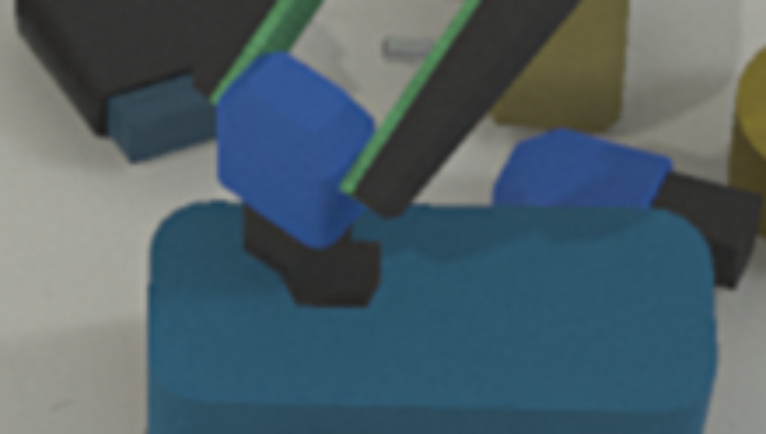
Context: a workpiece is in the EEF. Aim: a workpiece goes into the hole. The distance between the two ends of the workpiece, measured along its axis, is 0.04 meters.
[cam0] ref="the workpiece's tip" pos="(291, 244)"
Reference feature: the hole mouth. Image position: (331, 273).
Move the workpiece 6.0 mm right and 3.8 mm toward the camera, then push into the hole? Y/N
No. Roll the workpiece 38 degrees counterclockwise, as seen from its tail end. Then make that move, and slide it straight in.
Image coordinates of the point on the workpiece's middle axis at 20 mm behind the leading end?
(294, 168)
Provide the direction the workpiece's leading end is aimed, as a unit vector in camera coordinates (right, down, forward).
[0.03, 0.58, 0.81]
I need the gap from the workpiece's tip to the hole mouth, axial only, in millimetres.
1.3
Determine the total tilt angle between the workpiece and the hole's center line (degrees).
0
